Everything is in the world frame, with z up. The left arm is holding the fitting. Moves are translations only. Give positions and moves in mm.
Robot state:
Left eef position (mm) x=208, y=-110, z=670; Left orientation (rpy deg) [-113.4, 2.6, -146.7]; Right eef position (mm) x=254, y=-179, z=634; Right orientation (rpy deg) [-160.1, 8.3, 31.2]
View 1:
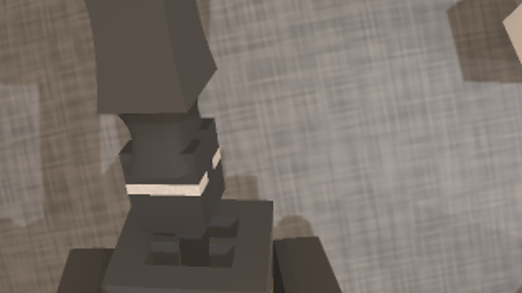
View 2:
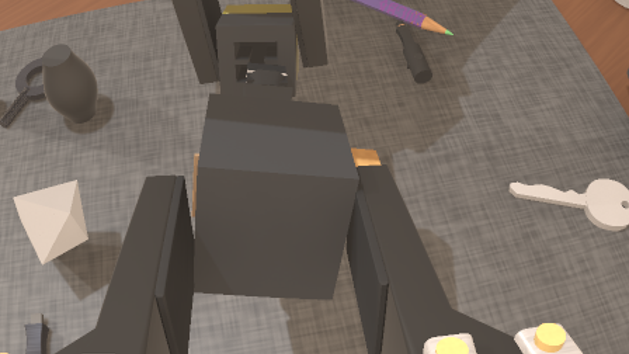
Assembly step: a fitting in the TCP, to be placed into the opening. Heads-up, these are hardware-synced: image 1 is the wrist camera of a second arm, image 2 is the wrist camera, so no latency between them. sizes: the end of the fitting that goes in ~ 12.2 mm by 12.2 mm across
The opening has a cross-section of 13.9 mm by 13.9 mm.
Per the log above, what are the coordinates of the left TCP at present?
x=208, y=-110, z=670
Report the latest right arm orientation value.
[-160.1, 8.3, 31.2]
